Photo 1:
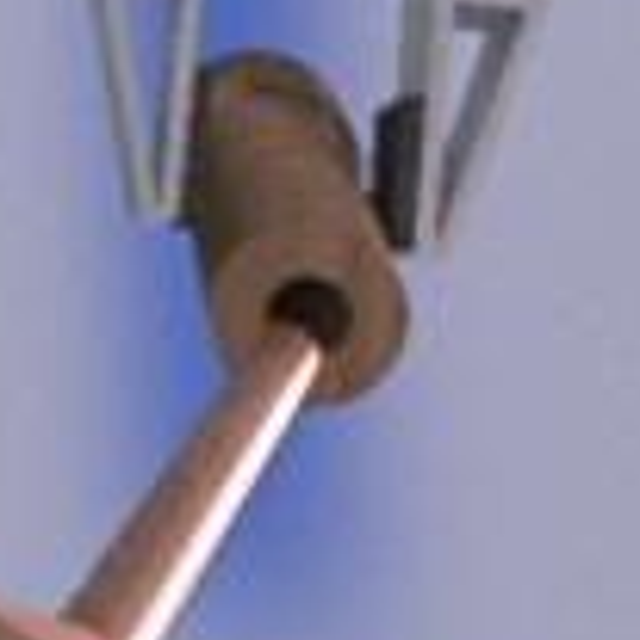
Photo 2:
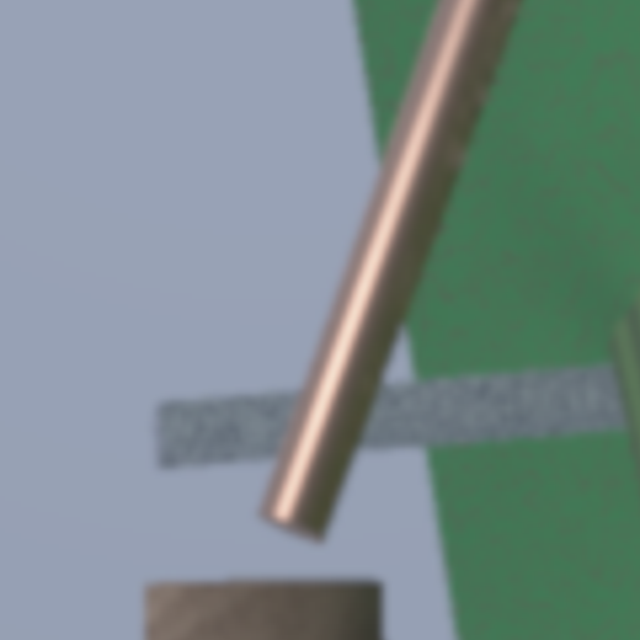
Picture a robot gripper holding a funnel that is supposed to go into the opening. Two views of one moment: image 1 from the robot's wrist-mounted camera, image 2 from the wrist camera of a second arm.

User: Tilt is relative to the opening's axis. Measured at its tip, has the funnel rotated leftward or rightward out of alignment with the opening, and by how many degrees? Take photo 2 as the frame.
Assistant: Leftward, 22°
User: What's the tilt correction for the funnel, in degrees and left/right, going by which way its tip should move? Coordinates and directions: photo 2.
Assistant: 22° right
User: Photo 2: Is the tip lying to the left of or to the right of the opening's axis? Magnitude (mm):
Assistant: 2 mm right
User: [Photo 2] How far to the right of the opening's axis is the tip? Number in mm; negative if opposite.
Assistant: 2
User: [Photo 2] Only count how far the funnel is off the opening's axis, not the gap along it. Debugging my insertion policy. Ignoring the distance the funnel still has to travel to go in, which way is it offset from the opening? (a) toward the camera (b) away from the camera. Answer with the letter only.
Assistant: b
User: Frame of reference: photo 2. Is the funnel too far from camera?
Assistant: Yes
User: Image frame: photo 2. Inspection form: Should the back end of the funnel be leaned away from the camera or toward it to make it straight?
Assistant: The back end should be leaned 6° toward the camera.
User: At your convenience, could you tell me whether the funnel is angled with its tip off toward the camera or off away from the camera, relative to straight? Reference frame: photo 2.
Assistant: Toward
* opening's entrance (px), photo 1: (308, 317)
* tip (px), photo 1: (287, 353)
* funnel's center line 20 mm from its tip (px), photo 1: (214, 466)
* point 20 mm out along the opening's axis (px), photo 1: (341, 422)
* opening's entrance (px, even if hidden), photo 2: (263, 582)
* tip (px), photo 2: (290, 528)
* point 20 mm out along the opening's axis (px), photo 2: (260, 297)
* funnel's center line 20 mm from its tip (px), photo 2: (381, 276)
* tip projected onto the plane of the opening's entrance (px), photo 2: (291, 583)
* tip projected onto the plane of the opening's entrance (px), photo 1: (282, 335)
